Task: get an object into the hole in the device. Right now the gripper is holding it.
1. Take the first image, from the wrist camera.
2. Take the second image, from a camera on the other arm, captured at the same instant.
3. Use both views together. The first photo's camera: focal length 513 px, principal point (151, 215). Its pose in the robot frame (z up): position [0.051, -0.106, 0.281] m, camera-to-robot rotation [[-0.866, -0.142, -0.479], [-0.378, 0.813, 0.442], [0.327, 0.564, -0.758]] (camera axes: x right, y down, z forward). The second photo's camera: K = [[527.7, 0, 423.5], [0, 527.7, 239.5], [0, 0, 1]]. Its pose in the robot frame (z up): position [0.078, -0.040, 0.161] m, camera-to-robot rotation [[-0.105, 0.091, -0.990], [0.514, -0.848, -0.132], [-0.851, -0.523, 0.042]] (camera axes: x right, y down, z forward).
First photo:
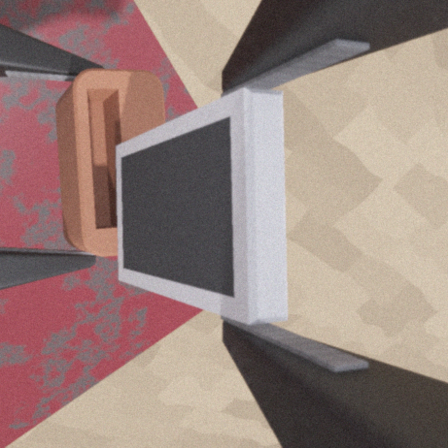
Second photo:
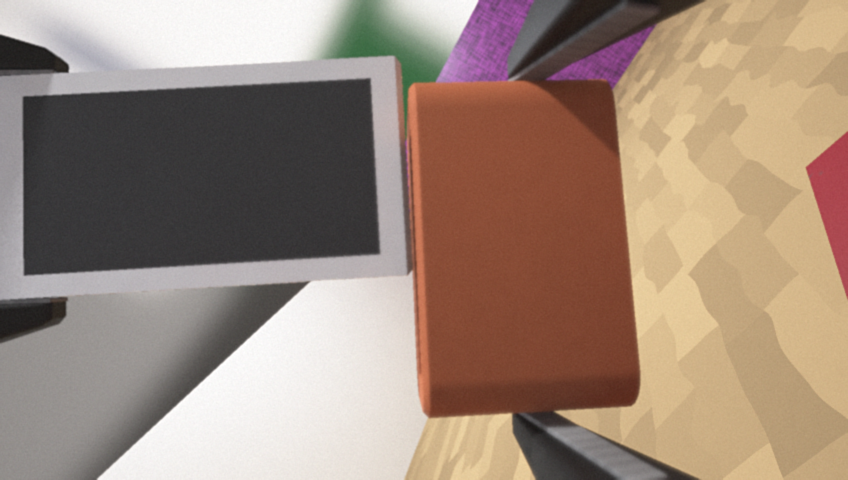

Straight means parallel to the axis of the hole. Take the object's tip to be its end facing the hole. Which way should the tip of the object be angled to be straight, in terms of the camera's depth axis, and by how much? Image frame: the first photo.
Away from the camera, 2°
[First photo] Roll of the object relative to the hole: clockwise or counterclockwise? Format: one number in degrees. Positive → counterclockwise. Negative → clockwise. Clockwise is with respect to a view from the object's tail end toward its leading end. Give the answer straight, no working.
-3
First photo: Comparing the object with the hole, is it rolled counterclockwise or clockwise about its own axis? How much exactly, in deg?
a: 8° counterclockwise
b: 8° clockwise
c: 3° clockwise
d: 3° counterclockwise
c
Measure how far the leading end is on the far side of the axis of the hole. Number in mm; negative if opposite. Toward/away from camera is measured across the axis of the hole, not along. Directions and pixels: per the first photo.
+2.9
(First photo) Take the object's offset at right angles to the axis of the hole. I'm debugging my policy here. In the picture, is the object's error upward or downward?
Downward
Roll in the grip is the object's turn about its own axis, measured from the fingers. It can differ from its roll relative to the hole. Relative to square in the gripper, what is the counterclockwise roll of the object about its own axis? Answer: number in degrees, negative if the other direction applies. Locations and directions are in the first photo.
0
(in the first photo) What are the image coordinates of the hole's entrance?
(107, 158)
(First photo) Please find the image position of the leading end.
(128, 212)
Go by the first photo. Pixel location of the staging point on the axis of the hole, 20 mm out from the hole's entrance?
(128, 149)
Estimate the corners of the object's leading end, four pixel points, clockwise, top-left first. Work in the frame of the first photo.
(118, 150), (136, 150), (138, 274), (120, 275)
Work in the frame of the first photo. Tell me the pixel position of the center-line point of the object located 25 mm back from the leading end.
(164, 211)
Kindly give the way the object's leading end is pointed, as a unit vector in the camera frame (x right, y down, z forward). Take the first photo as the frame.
[-0.37, 0.01, 0.93]
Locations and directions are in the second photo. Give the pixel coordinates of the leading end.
(407, 168)
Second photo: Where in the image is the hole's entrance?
(415, 253)
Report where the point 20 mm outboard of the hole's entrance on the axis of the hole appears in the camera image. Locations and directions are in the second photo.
(284, 259)
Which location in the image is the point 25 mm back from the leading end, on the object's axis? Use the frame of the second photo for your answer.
(256, 176)
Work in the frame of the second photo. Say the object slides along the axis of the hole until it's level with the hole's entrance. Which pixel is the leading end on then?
(410, 167)
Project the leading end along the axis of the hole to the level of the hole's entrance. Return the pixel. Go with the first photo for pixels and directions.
(127, 212)
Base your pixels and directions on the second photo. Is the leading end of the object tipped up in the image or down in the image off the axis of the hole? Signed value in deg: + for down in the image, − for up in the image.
-1
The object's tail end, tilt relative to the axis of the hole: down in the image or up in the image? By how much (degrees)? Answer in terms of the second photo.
1° down
